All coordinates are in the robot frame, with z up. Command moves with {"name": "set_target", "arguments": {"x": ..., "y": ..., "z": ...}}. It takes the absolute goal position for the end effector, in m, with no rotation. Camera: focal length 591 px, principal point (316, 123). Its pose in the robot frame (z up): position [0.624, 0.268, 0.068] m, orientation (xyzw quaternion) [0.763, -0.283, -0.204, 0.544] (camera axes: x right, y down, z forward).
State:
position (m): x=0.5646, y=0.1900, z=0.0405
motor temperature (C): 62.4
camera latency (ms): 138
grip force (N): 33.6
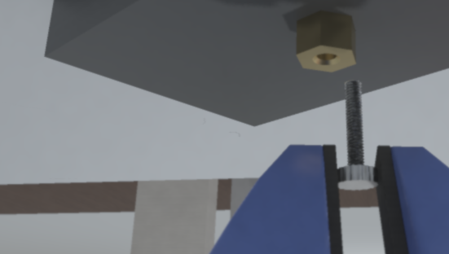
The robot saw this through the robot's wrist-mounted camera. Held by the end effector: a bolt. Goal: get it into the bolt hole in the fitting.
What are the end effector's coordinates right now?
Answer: x=0.5646, y=0.1900, z=0.0405
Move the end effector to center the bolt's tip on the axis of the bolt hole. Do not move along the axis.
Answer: {"name": "set_target", "arguments": {"x": 0.5595, "y": 0.1911, "z": 0.0405}}
